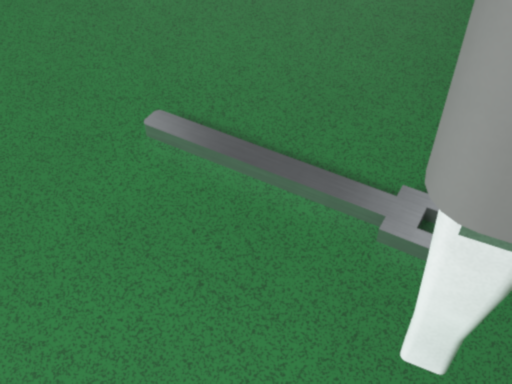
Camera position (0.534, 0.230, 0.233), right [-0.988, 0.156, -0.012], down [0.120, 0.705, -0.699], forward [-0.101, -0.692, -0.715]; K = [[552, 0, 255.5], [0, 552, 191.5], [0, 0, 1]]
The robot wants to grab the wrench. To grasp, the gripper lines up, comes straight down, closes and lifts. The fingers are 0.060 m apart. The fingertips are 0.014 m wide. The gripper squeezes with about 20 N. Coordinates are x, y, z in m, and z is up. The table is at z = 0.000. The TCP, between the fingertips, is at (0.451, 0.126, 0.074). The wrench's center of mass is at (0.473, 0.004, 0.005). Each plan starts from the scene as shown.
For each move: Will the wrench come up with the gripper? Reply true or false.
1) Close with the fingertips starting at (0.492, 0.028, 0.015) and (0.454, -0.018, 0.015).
false
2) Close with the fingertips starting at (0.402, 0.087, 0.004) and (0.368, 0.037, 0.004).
false
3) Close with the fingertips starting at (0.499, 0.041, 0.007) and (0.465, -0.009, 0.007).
true
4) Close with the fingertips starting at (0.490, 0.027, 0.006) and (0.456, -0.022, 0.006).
true
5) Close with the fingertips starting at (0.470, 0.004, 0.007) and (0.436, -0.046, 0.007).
false
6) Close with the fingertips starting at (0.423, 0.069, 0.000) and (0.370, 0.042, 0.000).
false
